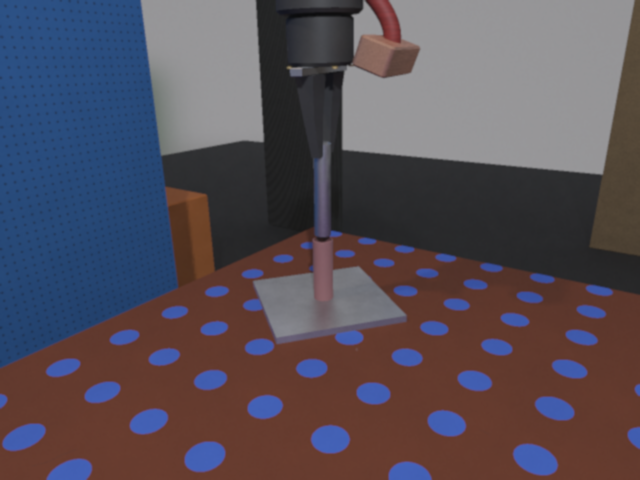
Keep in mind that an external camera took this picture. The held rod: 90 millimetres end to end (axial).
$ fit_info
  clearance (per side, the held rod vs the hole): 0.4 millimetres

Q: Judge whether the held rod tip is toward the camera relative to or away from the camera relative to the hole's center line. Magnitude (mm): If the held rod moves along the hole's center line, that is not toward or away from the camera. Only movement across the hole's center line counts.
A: Can't tell exactly from this view: probably between 5.0 mm toward and 8.0 mm away. I'd look again from closer, or from another side.
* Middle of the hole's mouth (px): (322, 239)
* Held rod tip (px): (322, 236)
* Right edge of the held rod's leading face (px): (329, 236)
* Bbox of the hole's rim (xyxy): [314, 236, 331, 242]
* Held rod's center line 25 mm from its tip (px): (322, 211)
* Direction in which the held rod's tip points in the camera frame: [0.01, 0.94, 0.33]
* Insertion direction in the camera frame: [0.02, 0.94, 0.34]
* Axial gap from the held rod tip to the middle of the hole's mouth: 3.0 mm
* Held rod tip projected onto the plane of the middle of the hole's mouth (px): (323, 239)
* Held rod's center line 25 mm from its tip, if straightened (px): (322, 211)
